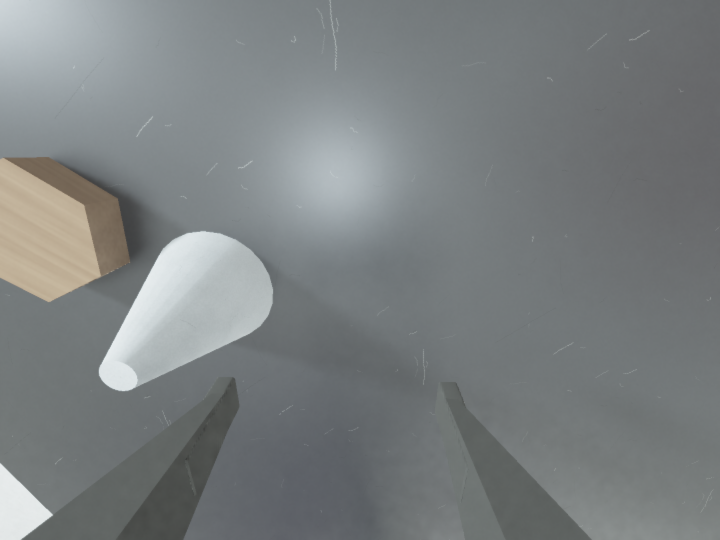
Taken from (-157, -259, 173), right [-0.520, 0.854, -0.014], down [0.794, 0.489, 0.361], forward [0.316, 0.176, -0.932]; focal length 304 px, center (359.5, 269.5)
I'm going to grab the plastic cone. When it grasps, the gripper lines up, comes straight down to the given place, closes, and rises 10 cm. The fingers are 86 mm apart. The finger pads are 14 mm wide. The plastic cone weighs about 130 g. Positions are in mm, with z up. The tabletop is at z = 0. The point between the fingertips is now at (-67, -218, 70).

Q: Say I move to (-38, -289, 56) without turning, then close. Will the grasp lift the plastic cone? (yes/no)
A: yes

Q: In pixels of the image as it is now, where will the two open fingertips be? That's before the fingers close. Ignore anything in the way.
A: (84, 349) and (267, 353)

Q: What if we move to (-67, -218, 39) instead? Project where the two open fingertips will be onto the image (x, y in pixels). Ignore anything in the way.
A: (260, 348) and (422, 352)

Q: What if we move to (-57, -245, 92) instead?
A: (133, 426) and (372, 431)

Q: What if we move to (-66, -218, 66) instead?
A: (239, 387) and (432, 392)
